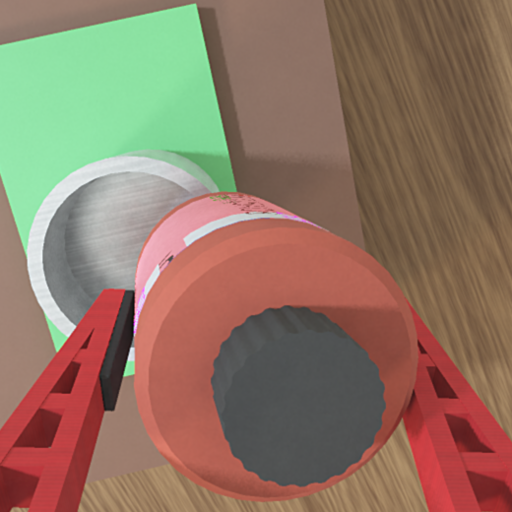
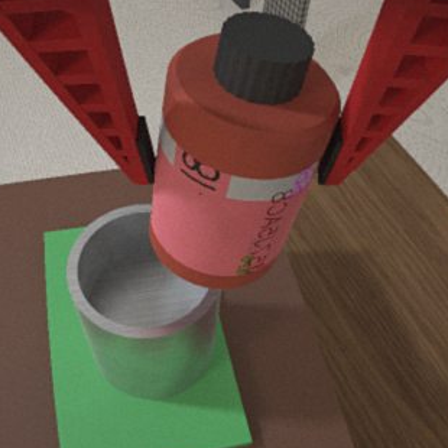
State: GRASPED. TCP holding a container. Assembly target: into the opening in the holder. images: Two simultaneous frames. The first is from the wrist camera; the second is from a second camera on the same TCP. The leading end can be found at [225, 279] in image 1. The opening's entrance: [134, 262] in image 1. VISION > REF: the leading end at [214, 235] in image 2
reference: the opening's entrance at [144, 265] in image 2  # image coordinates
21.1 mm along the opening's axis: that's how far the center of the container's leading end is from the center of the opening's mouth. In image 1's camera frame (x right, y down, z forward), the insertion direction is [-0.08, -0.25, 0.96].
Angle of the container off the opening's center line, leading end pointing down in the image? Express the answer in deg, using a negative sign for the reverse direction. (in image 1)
0

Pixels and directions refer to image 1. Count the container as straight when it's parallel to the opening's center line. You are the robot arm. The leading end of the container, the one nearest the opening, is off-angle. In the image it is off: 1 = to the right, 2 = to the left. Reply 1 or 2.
2
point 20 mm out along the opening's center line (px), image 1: [126, 279]
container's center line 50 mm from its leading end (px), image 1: [264, 343]
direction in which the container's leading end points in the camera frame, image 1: [-0.18, -0.24, 0.95]
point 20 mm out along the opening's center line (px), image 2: [141, 233]
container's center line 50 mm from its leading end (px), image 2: [245, 123]
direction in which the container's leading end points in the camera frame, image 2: [-0.18, 0.63, 0.75]
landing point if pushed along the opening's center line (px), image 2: [211, 268]
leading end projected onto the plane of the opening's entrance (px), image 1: [222, 262]

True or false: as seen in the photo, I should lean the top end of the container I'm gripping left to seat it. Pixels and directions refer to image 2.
True
